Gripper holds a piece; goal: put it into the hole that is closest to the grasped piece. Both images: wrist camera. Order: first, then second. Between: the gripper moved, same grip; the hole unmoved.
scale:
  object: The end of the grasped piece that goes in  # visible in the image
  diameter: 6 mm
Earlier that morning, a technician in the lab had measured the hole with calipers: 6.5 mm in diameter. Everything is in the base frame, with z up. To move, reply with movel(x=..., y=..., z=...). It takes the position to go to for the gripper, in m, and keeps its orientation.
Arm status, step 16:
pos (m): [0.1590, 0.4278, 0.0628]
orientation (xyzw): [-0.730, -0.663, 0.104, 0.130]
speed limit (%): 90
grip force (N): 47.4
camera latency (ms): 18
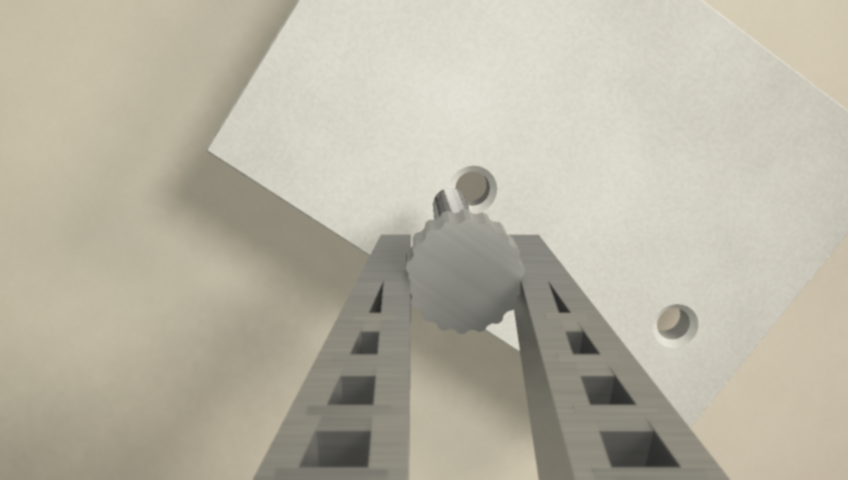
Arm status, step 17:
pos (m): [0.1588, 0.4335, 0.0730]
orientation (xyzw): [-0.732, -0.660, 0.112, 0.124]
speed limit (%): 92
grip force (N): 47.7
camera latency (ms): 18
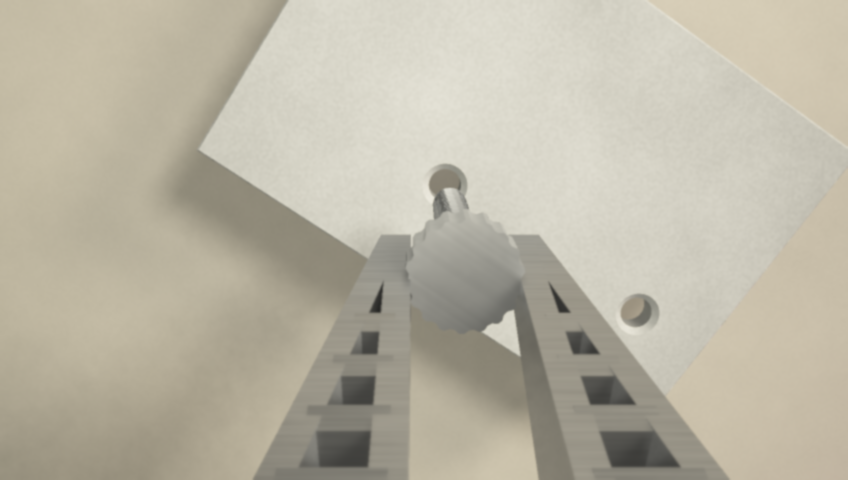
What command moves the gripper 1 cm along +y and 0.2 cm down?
movel(x=0.1588, y=0.4435, z=0.0710)
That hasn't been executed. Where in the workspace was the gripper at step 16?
[0.1590, 0.4278, 0.0628]
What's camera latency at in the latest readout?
18 ms
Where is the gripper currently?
[0.1588, 0.4335, 0.0730]
